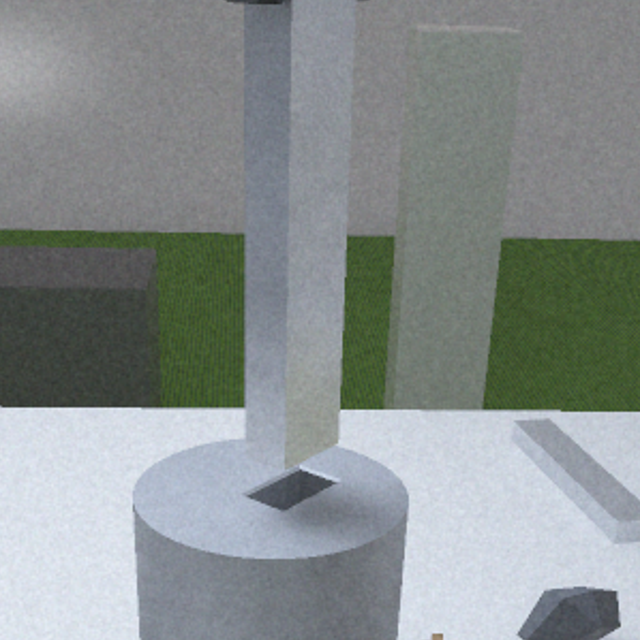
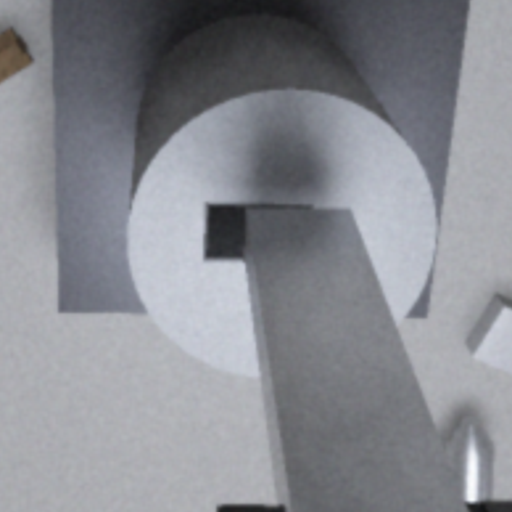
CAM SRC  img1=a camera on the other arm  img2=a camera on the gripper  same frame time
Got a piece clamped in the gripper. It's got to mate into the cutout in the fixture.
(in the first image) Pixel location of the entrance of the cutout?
x=292, y=487

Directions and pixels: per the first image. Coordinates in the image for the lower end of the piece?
x=292, y=450

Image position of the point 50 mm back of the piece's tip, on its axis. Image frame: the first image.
x=297, y=190

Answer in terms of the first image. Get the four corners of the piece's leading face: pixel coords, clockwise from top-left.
x=245, y=458, x=300, y=432, x=338, y=443, x=284, y=470

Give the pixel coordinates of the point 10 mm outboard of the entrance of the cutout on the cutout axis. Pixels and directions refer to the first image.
x=293, y=443

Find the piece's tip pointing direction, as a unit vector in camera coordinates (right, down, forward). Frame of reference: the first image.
[-0.02, 0.89, 0.46]

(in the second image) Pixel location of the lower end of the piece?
x=297, y=234

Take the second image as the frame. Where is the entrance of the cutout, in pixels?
x=257, y=233

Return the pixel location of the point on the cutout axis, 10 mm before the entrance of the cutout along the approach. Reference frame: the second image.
x=262, y=254

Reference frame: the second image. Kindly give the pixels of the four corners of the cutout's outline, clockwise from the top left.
x=208, y=205, x=310, y=207, x=306, y=259, x=206, y=258

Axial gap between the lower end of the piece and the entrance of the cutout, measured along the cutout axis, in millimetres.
11 mm

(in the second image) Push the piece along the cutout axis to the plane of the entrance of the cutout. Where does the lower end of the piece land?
x=290, y=211

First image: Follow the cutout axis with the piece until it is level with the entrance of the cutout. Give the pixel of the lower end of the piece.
x=291, y=502

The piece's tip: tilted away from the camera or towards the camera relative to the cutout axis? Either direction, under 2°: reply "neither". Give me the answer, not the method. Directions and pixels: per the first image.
neither

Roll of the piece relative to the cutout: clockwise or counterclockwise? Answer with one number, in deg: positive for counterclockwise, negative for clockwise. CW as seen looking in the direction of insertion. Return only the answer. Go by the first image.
1.9

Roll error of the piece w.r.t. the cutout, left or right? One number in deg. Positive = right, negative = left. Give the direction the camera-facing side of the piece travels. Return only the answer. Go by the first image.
1.9

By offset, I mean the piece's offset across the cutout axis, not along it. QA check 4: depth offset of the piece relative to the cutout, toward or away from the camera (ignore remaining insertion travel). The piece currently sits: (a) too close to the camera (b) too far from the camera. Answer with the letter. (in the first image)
a

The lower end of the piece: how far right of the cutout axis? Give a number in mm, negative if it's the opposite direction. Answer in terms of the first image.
0
